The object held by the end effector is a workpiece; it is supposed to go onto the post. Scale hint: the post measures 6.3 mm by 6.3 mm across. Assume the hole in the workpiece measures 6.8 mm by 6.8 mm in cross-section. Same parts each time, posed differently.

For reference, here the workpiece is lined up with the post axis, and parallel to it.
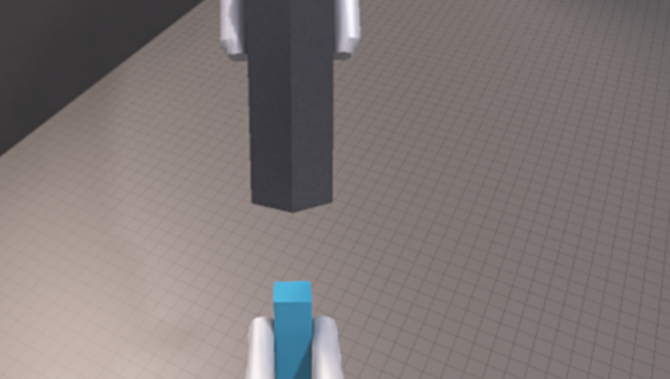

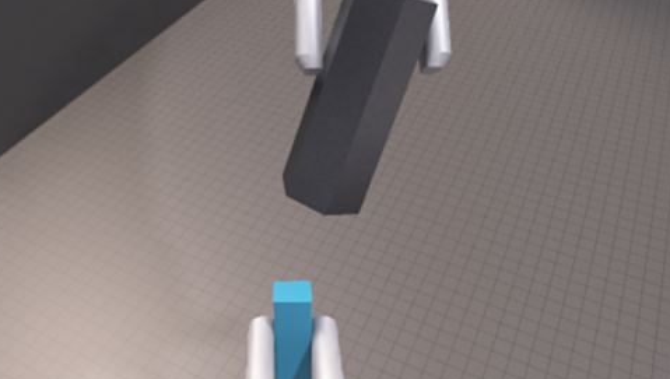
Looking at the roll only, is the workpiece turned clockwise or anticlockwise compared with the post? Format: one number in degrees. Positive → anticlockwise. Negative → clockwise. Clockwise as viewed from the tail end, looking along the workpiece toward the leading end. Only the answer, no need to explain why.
4
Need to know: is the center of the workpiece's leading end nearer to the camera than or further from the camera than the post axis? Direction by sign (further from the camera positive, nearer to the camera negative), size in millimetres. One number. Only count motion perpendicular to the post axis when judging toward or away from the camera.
4

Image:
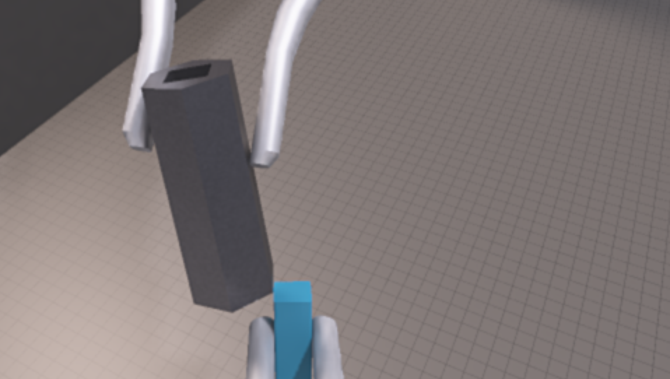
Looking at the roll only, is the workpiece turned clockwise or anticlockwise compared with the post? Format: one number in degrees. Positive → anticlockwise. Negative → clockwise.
0
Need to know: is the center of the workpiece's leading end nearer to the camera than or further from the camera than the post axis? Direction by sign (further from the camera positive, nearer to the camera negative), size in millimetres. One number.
-2

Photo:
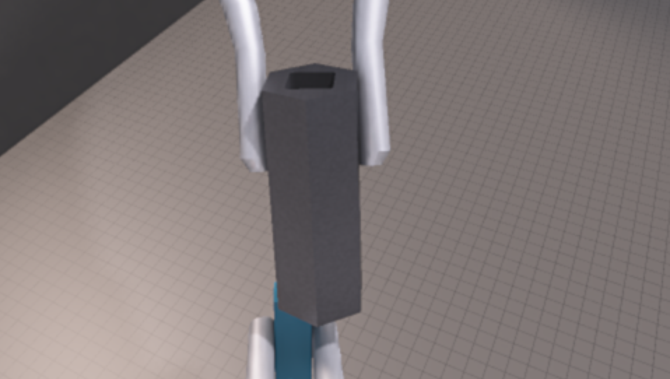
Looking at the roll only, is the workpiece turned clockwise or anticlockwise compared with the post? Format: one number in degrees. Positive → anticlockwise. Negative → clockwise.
-8
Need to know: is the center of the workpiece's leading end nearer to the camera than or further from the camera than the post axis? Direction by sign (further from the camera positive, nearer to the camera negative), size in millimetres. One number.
-6

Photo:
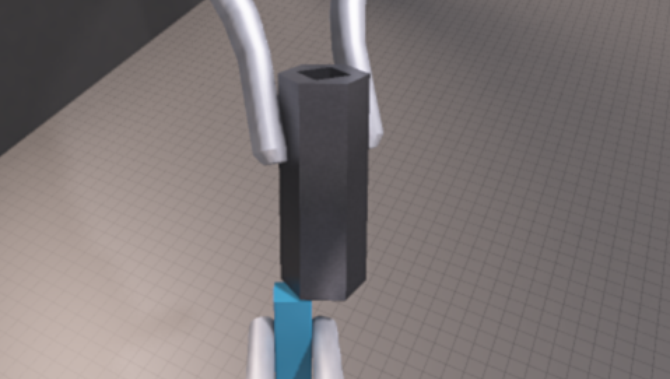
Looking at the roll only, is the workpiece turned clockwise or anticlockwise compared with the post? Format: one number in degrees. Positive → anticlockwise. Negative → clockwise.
26
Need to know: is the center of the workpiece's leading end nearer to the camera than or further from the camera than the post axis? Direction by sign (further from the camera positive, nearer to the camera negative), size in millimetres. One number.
3

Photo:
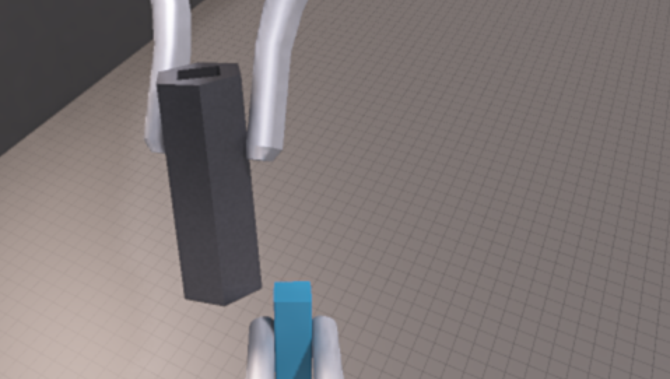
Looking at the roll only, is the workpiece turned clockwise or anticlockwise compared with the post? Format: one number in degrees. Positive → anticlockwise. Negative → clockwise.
7
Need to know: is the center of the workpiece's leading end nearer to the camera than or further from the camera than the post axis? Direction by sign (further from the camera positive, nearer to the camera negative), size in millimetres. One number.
1

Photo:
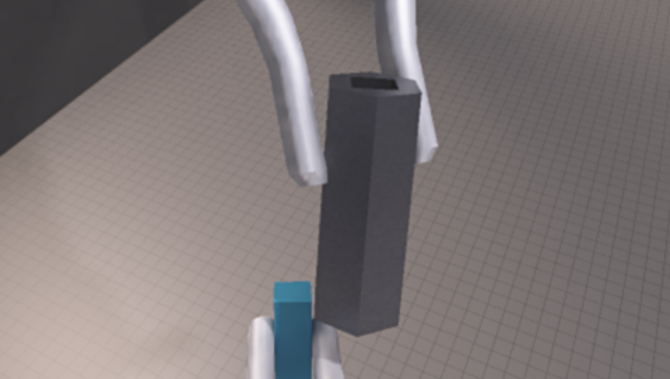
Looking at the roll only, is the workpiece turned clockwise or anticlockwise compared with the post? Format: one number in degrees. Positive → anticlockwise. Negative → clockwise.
-4
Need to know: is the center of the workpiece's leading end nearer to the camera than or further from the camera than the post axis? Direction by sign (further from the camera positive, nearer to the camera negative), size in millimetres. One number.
-7

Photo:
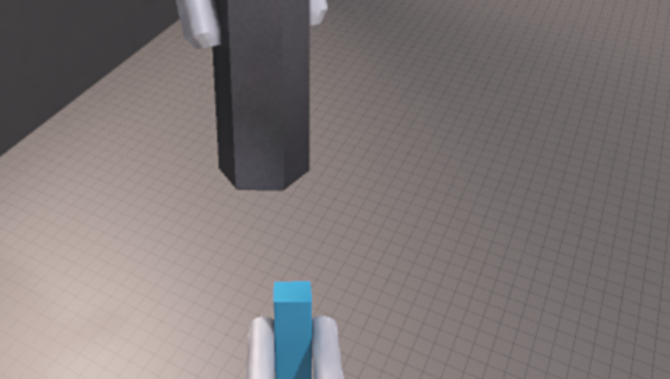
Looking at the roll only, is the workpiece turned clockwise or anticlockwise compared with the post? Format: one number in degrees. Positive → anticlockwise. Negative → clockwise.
26
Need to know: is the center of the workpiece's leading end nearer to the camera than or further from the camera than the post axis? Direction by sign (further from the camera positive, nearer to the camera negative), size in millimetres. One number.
1
